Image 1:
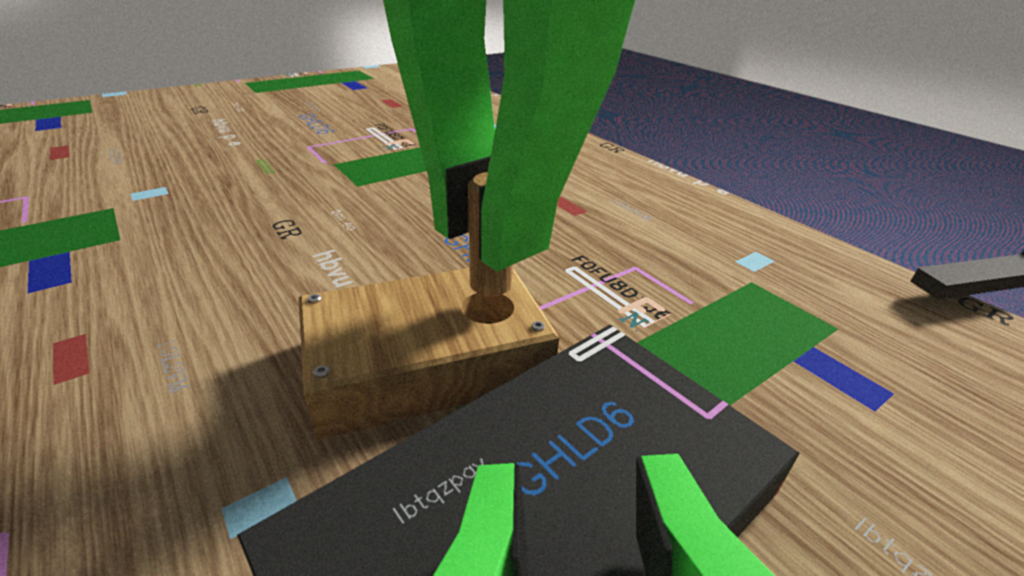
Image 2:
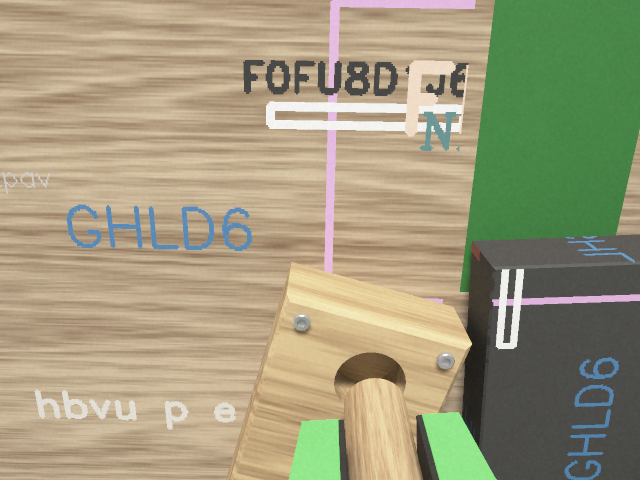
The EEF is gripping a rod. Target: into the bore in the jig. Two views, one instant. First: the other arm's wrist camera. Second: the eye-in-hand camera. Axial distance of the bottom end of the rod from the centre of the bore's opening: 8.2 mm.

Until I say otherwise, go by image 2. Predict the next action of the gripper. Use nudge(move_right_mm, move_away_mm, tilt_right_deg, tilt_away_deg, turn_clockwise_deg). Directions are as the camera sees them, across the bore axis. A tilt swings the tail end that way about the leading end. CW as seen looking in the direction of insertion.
nudge(-0.4, 1.0, 0, 0, 0)
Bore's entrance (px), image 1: [487, 307]
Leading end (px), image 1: [490, 287]
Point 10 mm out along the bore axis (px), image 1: [488, 283]
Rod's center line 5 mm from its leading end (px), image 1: [491, 274]
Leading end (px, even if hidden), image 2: [373, 399]
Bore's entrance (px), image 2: [369, 383]
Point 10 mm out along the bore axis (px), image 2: [373, 408]
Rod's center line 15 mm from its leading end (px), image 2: [379, 442]
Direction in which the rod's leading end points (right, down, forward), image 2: [0.02, -0.34, 0.94]
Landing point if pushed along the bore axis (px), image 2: [370, 379]
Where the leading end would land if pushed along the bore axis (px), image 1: [490, 306]
